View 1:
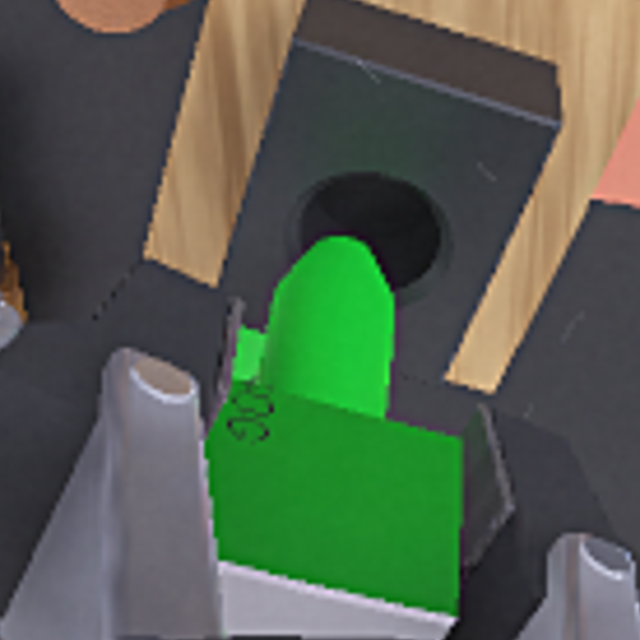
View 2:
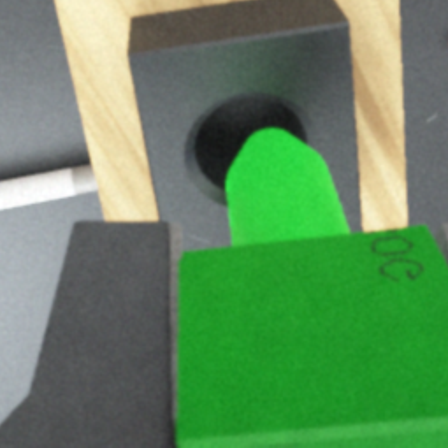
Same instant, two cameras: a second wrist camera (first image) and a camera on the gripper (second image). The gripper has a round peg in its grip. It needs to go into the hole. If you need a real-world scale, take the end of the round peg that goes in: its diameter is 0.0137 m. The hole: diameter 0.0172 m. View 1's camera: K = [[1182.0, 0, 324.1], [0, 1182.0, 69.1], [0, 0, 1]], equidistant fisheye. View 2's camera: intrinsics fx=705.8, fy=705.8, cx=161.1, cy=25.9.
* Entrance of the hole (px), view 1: (367, 244)
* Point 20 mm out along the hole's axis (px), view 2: (272, 240)
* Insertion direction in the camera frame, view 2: [-0.01, -0.37, 0.93]
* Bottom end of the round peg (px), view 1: (340, 263)

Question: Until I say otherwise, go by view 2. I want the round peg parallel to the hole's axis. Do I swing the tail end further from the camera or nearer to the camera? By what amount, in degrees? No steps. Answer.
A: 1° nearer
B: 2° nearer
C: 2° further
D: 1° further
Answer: C

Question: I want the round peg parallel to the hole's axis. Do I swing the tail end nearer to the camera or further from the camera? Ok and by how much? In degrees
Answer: Further, 2°
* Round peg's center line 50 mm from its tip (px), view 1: (286, 615)

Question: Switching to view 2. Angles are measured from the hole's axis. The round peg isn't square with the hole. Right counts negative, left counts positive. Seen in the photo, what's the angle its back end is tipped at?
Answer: 2°

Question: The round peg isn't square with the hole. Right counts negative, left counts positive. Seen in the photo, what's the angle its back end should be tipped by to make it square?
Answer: -2°
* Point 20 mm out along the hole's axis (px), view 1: (349, 352)

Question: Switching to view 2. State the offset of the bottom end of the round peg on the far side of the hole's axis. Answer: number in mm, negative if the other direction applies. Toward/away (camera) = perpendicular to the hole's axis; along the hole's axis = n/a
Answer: -1.3

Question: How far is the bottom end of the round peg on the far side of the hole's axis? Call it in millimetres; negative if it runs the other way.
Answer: -1.3
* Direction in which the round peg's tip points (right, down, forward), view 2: [0.03, -0.35, 0.94]
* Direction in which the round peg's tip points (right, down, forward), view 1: [0.10, -0.48, 0.87]
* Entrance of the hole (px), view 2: (252, 153)
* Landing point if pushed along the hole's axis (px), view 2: (267, 141)
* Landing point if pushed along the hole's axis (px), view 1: (343, 248)

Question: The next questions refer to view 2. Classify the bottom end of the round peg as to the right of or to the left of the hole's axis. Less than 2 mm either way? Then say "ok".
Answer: Right

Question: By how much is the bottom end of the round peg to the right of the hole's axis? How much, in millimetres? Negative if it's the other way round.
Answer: 2.7
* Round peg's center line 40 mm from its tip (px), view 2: (321, 378)
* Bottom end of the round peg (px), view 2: (270, 152)

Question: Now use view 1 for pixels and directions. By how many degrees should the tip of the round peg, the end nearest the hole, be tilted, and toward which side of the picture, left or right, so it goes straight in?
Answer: 2° to the right
